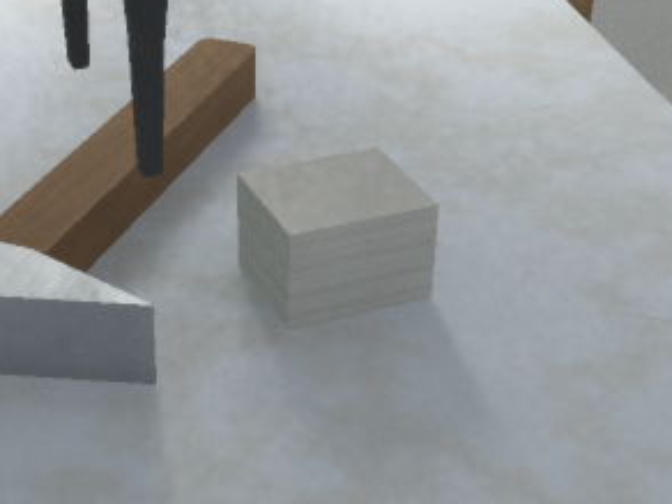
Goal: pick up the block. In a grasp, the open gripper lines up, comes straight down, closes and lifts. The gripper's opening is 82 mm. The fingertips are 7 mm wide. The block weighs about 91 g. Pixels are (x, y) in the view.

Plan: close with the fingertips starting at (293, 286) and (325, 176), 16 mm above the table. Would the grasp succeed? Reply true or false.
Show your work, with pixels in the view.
Way in: a finger hits the block at (287, 231).
Answer: false
